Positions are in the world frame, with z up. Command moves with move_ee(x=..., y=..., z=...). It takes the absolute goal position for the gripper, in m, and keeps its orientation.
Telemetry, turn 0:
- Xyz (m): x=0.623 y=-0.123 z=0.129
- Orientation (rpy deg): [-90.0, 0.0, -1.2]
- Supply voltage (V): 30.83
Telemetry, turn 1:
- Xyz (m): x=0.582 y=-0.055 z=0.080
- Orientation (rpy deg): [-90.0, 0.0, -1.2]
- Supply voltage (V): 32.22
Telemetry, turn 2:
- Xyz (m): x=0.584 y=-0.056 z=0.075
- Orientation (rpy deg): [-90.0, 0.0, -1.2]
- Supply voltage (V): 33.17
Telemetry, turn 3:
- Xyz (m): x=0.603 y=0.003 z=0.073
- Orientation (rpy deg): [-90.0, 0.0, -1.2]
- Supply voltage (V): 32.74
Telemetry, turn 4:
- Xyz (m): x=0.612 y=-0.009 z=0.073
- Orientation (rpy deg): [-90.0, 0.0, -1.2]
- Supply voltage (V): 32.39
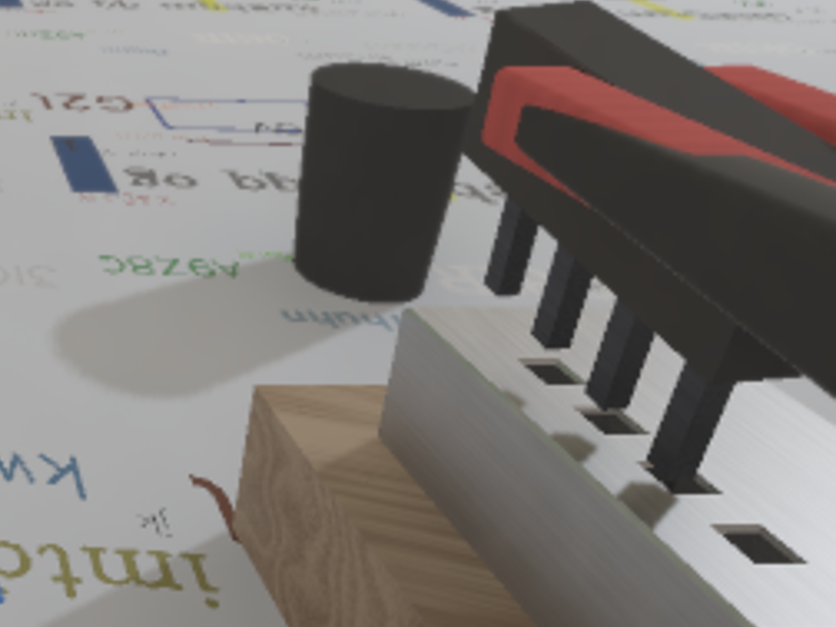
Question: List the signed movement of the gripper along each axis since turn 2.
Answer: x=0.028 y=0.047 z=-0.002
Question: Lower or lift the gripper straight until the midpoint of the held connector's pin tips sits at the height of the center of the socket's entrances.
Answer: move_ee(x=0.612, y=-0.009, z=0.070)
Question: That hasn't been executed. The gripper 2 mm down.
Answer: move_ee(x=0.612, y=-0.009, z=0.071)
